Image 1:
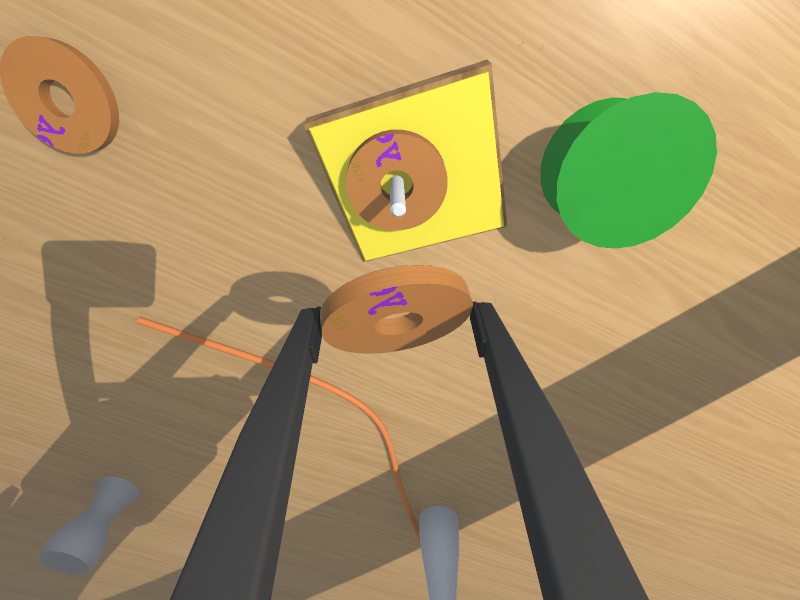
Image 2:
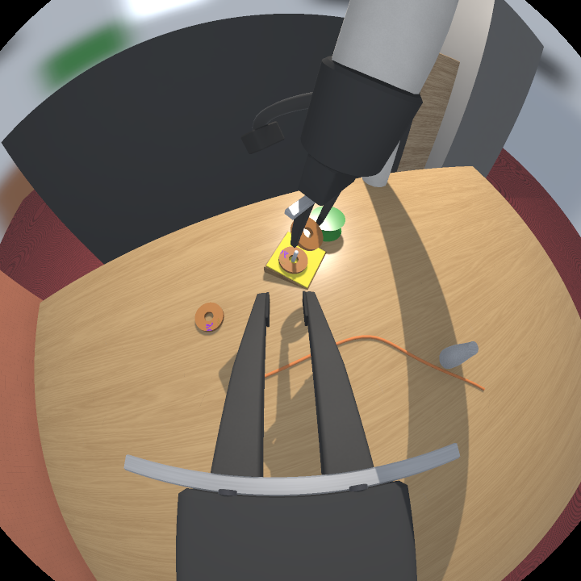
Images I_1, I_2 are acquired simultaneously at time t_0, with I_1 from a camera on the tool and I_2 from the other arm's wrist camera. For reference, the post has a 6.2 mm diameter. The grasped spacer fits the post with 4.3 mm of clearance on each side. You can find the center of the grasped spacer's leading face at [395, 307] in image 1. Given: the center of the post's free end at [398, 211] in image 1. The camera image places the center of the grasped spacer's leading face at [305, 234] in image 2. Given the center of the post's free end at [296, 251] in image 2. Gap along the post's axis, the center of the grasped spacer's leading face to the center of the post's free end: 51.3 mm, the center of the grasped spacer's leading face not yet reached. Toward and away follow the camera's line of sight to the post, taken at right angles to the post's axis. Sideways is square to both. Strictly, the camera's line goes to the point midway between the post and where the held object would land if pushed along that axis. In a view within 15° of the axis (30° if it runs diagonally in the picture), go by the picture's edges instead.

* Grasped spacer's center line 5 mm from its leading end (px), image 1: [398, 321]
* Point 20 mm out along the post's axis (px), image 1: [399, 239]
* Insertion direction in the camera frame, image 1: [-0.03, -0.67, 0.74]
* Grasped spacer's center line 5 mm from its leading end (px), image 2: [308, 232]
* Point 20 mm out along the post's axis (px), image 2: [299, 244]
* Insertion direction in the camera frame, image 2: [-0.17, 0.36, 0.92]
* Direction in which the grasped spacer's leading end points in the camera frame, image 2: [-0.50, 0.22, 0.84]
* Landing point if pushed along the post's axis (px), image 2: [297, 254]
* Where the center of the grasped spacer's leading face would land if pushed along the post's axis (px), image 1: [392, 219]

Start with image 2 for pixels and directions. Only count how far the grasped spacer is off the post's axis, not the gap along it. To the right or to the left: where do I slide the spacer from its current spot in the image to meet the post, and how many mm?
To the left, 2.6 mm

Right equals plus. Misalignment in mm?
2.6 mm

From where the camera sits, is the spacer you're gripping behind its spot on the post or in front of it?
In front

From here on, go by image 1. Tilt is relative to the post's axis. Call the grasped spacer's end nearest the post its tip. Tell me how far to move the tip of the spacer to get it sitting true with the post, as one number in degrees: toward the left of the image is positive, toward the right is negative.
-9°

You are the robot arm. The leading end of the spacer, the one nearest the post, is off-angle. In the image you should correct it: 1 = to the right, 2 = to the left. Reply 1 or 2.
1
